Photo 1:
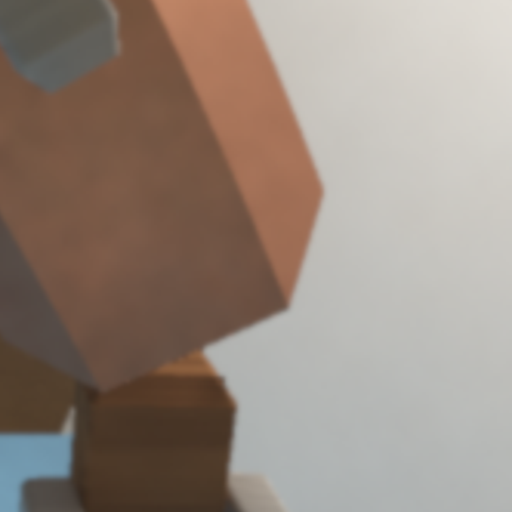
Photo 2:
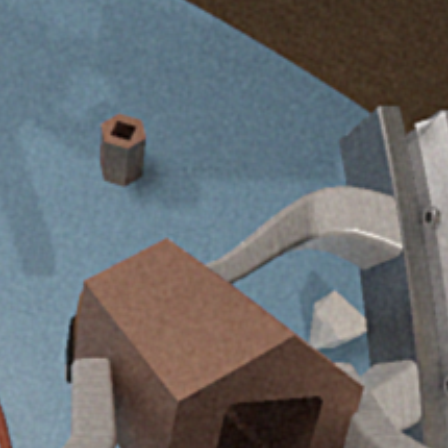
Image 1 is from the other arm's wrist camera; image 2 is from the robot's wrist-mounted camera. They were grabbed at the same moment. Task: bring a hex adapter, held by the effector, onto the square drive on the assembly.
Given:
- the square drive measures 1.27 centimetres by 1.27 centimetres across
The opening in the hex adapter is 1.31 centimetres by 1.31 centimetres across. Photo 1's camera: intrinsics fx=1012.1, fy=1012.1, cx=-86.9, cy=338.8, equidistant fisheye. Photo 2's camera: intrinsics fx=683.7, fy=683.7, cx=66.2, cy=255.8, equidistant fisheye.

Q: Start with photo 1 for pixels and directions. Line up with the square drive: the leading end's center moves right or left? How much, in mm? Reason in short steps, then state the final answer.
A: Leading end at (165, 269), square drive at (155, 358)
Gap along the axis ≈ 9.1 mm
Pushed straight on, it lands at (156, 377)
Its miss has a component of 3.0 px right
Scale that way ≈ 11.72 px/mm
Offset = 3.0 / 11.72 = 0.3 mm
=> Left, 0.3 mm
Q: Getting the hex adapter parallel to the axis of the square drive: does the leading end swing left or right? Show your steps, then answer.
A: Leading end at (165, 269)
10 mm back along its center line: (113, 166)
If it were straight, that would be at (172, 144)
The difference has a component of 56.5 px left
At about 13.0 px/mm, that's 56.5 / 13.0 = 4.3 mm
Its back end leans asin(4.3 / 10) = 25° that way, so its leading end points right
=> Left
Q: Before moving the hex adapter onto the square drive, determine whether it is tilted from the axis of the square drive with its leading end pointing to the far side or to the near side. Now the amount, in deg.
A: Far side, 21°
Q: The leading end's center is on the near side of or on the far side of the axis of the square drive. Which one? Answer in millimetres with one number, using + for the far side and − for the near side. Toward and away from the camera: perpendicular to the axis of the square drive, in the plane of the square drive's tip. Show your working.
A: Leading end at (165, 269), square drive at (155, 358)
Gap along the axis ≈ 9.1 mm
Pushed straight on, it lands at (156, 377)
Its miss has a component of 19.0 px to the near side
Scale that way ≈ 3.75 px/mm
Offset = 19.0 / 3.75 = 5.1 mm
=> -5.1
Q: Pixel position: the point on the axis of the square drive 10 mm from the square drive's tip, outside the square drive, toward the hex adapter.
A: (163, 245)
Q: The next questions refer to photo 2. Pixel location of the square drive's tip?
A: (116, 325)
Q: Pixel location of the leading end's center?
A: (152, 323)
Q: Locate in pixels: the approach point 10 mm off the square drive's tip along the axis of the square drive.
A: (121, 318)
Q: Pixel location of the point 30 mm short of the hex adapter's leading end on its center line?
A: (237, 418)
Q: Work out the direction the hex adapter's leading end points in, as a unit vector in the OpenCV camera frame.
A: [-0.24, -0.31, 0.92]
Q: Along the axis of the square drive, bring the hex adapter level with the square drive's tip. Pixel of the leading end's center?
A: (145, 329)
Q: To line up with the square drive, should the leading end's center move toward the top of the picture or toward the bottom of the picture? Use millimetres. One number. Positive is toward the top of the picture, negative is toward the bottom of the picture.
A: 0.7
